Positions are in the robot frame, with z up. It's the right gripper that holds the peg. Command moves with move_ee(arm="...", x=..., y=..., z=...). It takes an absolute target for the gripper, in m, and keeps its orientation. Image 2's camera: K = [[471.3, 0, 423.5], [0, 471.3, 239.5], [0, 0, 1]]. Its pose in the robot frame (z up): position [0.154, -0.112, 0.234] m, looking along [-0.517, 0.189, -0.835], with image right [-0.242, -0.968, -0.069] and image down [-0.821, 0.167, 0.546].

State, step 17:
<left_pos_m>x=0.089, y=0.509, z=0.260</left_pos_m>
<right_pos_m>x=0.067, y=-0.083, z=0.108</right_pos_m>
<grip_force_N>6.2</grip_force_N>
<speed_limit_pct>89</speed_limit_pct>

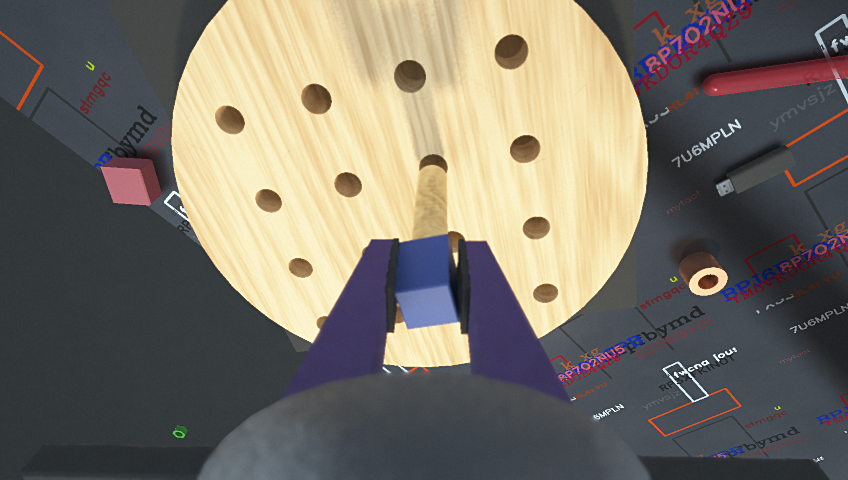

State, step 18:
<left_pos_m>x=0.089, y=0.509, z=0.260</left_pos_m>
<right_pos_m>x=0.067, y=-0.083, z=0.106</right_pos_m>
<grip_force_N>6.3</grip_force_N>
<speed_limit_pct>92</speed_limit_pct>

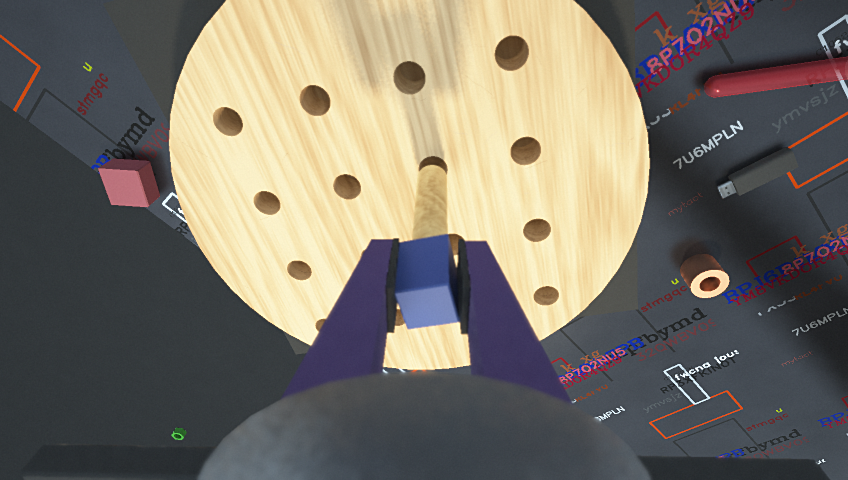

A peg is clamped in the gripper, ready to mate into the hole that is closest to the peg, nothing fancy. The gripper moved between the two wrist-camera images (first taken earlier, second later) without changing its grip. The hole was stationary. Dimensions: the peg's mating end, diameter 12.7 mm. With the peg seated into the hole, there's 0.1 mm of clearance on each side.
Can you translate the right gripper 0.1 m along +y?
move_ee(arm="right", x=0.067, y=0.017, z=0.106)
